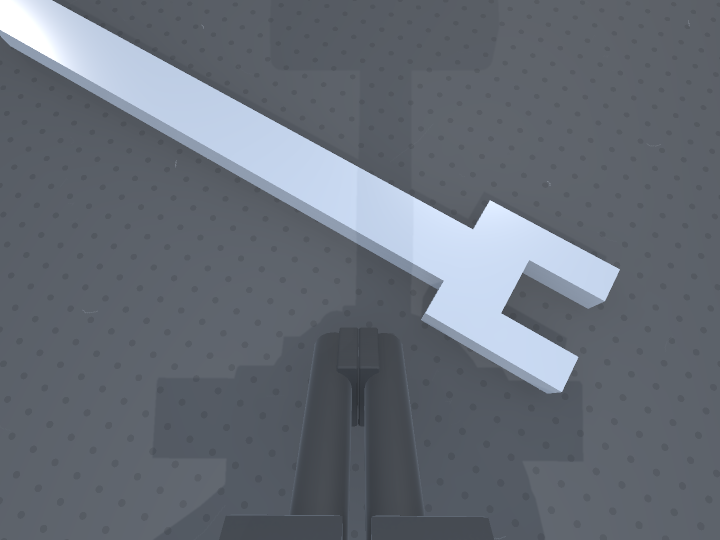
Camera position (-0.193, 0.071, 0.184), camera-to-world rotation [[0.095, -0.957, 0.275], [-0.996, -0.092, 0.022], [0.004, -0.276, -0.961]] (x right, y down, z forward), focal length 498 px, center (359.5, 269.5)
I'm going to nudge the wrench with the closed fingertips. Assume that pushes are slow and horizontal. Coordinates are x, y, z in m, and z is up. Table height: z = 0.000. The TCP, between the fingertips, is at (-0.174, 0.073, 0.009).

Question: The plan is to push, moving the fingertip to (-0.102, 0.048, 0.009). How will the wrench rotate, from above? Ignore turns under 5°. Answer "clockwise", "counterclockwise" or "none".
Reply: counterclockwise

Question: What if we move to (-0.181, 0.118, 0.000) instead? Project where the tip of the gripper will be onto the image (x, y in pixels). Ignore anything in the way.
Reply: (231, 365)

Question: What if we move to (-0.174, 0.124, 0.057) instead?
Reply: (160, 315)

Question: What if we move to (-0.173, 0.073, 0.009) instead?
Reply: (358, 350)

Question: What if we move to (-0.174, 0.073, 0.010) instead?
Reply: (358, 355)

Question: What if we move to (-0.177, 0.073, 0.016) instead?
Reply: (356, 360)
